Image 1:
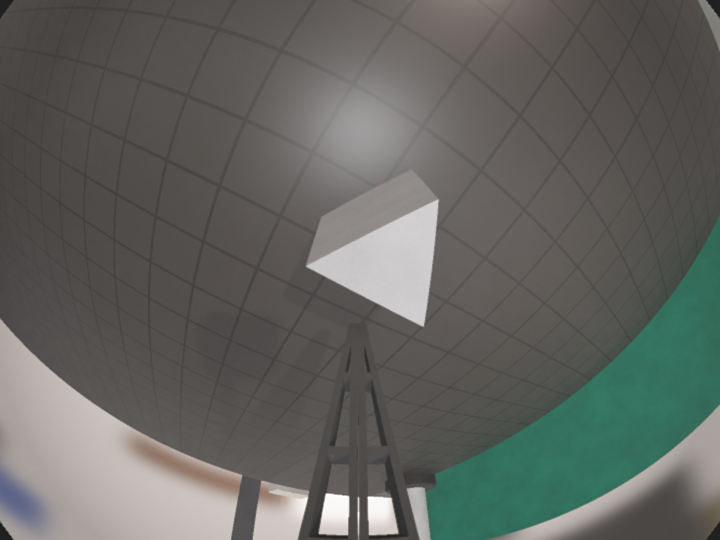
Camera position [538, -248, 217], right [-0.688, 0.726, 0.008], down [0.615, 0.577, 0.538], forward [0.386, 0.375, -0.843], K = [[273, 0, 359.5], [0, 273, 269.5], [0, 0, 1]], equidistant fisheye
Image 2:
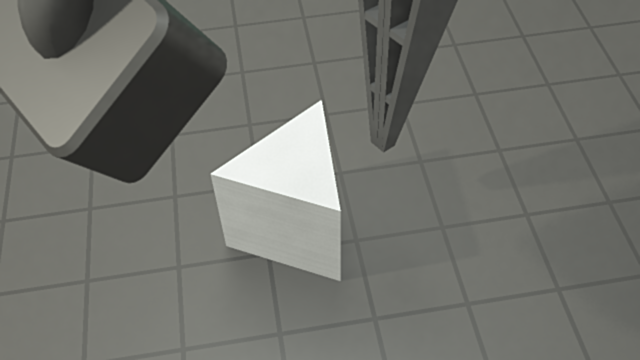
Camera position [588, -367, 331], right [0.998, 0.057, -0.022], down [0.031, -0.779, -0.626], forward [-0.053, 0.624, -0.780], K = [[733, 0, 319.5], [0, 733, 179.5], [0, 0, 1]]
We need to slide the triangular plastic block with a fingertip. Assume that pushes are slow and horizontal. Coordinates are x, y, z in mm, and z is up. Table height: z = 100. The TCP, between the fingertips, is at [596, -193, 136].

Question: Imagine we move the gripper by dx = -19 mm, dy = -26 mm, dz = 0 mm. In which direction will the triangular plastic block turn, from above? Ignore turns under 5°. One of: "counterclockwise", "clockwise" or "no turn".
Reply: clockwise

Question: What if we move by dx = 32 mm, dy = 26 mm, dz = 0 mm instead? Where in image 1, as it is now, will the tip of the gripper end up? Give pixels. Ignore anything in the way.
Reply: [353, 382]
